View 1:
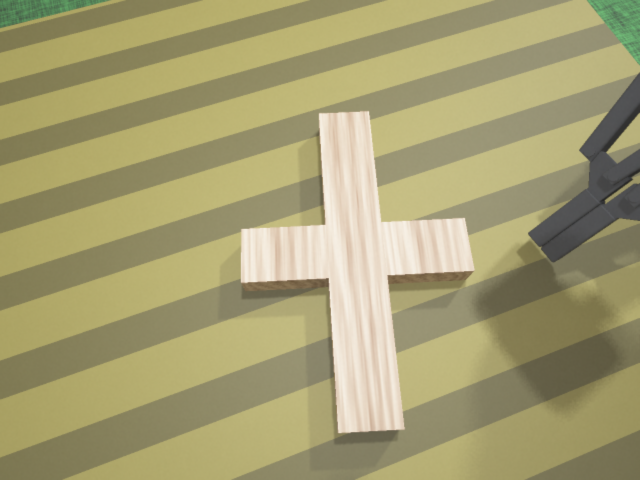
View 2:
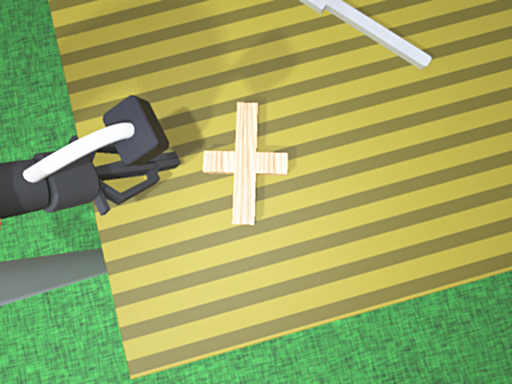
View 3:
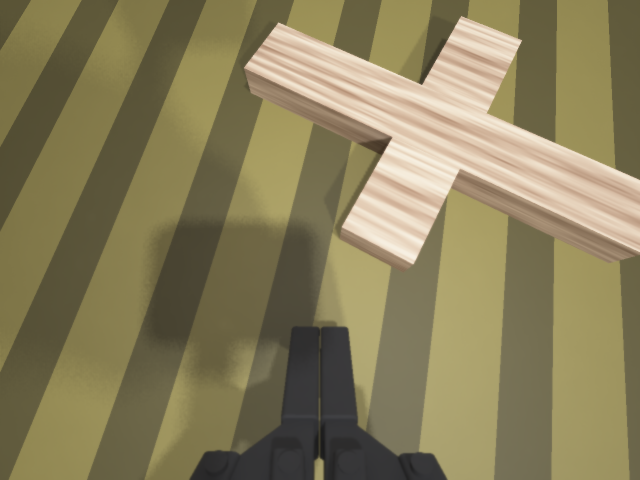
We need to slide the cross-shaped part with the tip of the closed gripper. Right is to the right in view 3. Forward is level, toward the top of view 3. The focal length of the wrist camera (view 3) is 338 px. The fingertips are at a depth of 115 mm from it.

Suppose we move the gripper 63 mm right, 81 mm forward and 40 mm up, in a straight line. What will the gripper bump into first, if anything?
Nothing
